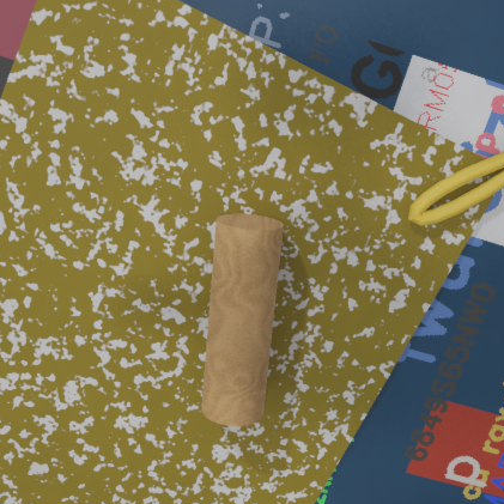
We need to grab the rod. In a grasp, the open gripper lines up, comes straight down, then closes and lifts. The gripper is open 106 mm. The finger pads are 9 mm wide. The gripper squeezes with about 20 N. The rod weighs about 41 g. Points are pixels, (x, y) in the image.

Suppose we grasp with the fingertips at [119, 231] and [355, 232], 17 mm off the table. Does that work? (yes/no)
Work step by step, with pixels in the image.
Way in: clear.
The fingers overlap it by 13 mm from their tips.
Width at the pads: 29 mm
Once gripped, the pads press on it about 10° from head-on.
Weight: about 41 g
Center of mass: [240, 319], 44 mm horizontally from the middle of where it's gripped
The pads can hold that.
Answer: yes
